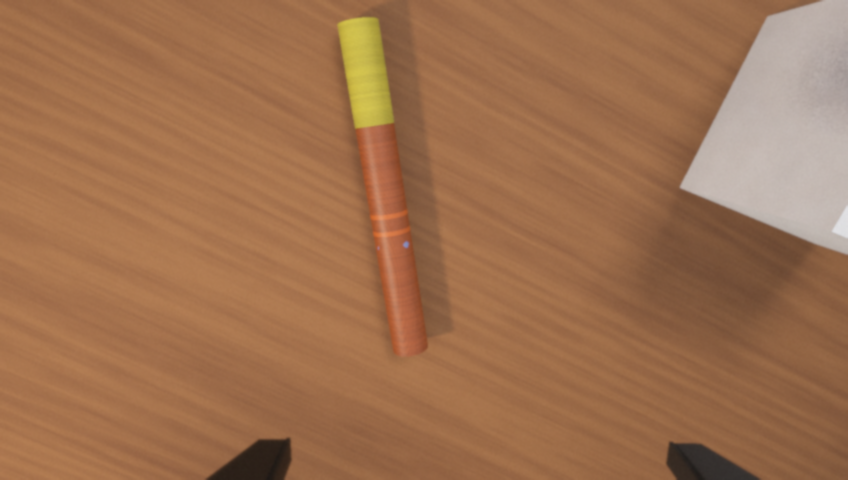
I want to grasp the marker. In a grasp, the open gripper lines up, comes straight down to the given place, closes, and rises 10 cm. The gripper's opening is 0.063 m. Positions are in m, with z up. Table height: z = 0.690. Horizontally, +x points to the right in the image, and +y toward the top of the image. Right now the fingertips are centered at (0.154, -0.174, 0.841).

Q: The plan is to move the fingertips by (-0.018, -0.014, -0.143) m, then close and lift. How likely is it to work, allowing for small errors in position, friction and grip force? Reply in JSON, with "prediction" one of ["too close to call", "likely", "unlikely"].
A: {"prediction": "too close to call"}

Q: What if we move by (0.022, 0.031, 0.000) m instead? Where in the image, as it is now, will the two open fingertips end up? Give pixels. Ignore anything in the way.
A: (423, 274) and (831, 278)

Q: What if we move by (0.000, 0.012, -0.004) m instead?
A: (293, 371) and (663, 375)
